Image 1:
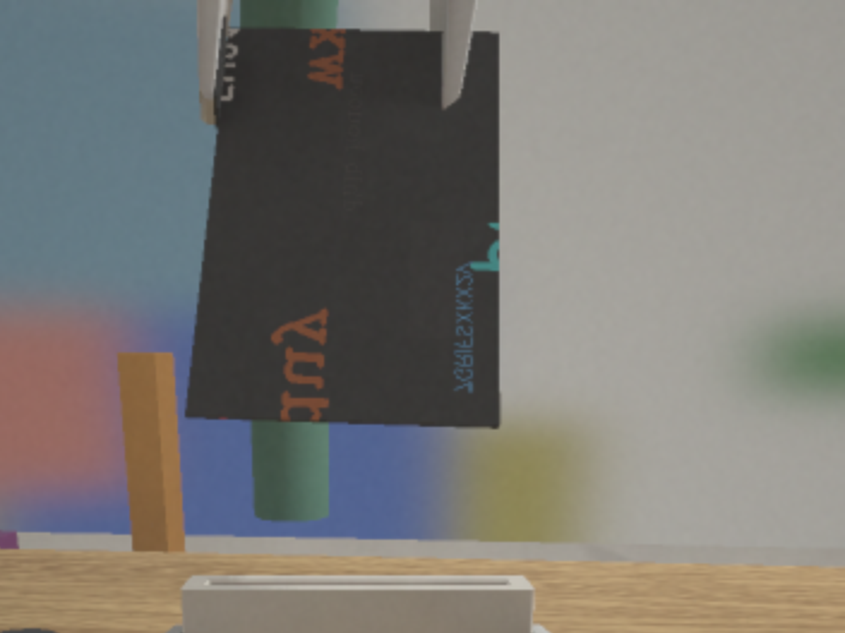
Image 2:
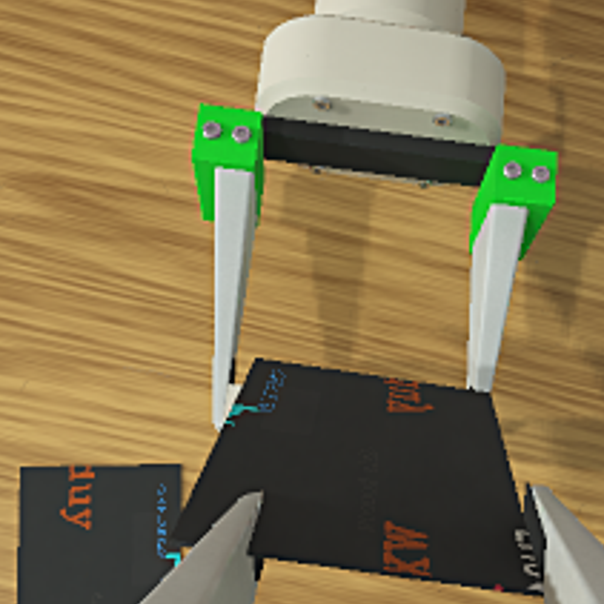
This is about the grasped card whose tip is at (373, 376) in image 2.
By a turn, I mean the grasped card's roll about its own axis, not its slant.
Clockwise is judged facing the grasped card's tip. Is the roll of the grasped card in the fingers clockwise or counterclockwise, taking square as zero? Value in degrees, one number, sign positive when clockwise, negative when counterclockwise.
-9
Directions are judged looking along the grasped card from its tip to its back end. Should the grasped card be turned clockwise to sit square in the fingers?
yes
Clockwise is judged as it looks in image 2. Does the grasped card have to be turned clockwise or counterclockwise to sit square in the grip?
counterclockwise
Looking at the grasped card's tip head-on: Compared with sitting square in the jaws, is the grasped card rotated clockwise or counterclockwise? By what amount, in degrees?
counterclockwise, 9°
